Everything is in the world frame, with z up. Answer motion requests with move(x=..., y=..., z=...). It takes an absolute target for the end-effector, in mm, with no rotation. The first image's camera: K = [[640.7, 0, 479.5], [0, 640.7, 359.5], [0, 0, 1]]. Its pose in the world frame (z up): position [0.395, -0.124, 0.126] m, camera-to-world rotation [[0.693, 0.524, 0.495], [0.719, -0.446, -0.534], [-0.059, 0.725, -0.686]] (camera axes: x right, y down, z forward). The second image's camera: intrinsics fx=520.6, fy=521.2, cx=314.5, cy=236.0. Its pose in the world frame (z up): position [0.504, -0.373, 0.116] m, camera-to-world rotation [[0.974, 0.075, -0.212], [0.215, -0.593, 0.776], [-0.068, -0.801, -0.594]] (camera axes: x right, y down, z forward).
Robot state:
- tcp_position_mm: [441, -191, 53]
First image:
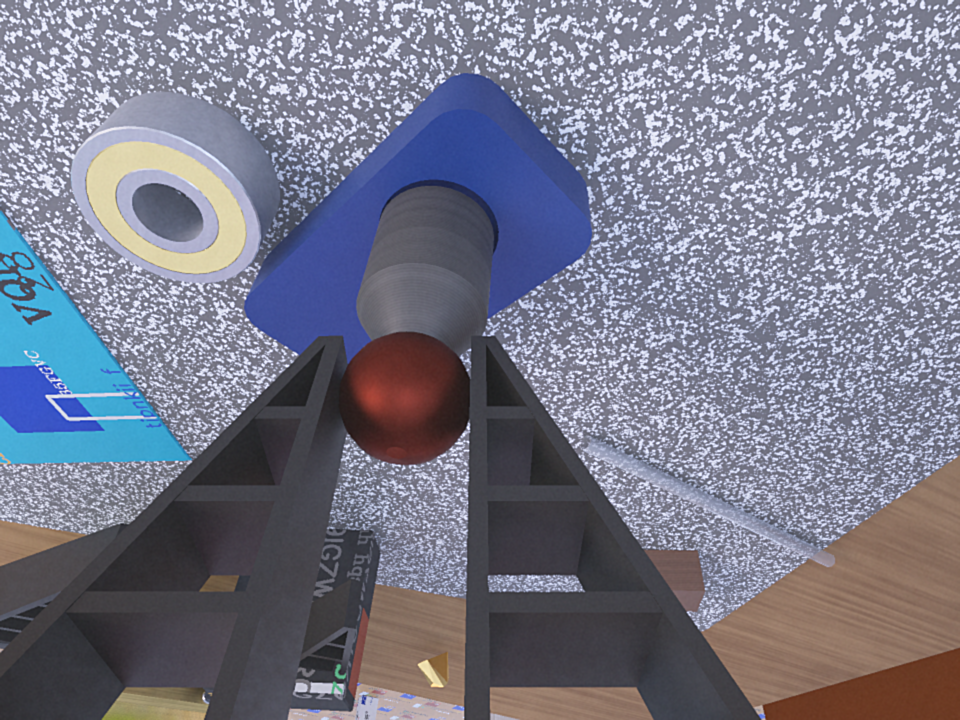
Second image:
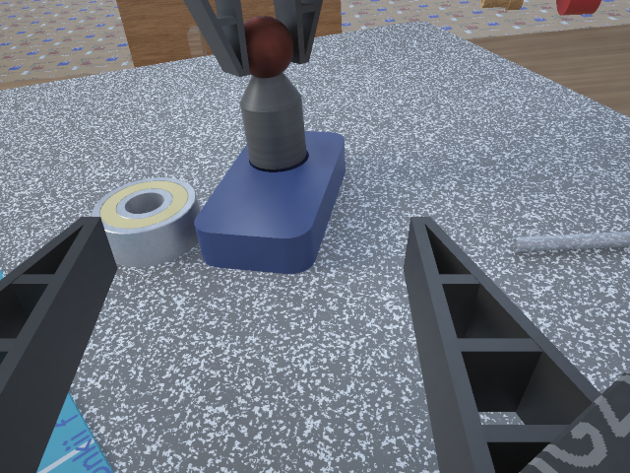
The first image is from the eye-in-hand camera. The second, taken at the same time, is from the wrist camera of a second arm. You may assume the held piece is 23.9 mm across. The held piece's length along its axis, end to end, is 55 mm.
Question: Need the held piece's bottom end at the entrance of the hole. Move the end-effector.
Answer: move(x=441, y=-191, z=52)
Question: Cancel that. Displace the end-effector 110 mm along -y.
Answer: move(x=441, y=-301, z=53)
